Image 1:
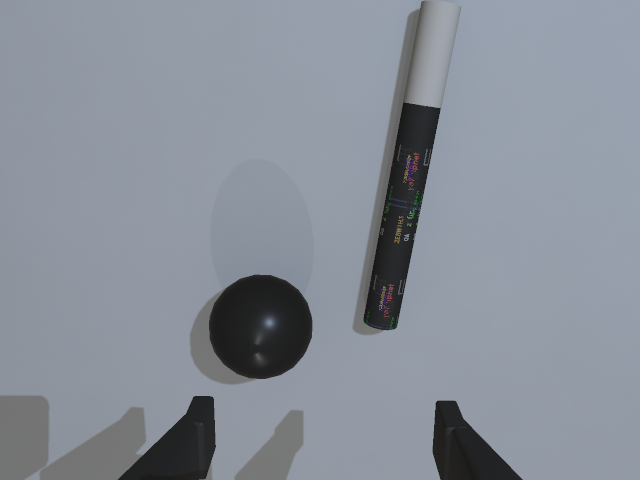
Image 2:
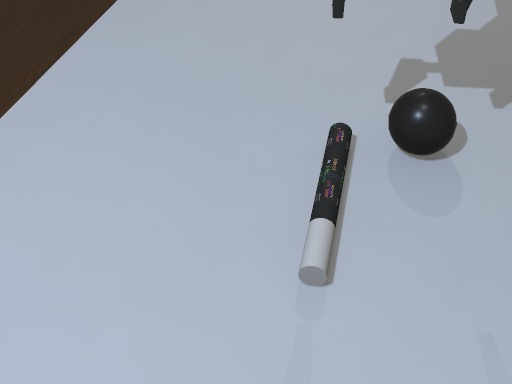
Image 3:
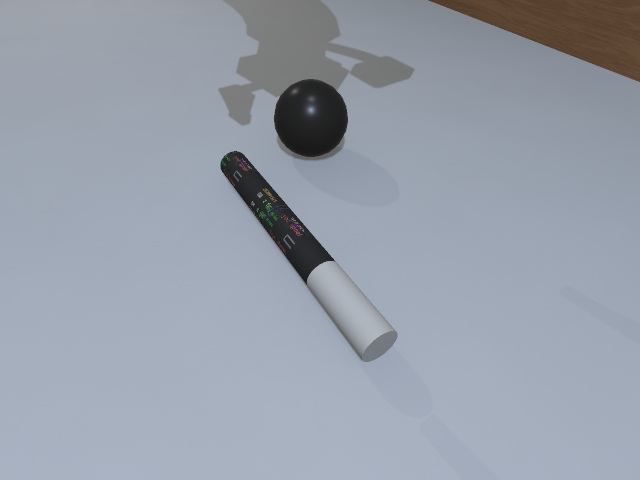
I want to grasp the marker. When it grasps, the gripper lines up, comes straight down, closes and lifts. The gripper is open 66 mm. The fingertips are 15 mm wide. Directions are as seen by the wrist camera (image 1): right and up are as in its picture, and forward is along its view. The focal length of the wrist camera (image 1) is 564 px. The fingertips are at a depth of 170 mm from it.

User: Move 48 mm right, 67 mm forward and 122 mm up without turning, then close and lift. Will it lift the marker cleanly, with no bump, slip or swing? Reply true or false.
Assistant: true
